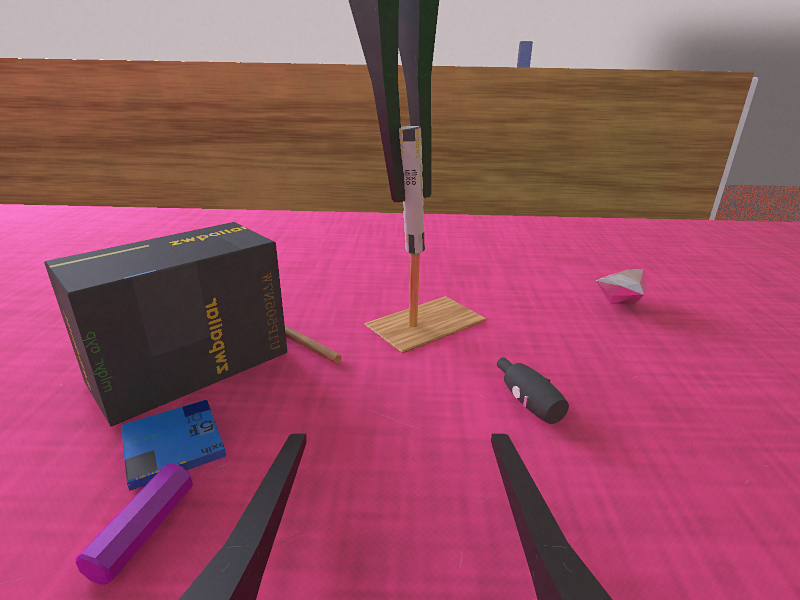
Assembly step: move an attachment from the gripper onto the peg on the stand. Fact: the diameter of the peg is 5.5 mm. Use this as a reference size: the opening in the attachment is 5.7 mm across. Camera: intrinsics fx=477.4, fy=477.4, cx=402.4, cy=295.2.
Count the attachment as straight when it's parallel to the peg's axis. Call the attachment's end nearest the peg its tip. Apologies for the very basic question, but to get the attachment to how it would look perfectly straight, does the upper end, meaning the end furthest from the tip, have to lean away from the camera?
Yes
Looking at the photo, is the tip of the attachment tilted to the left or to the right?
To the right.
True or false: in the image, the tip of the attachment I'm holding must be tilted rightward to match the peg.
False
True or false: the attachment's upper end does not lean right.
true
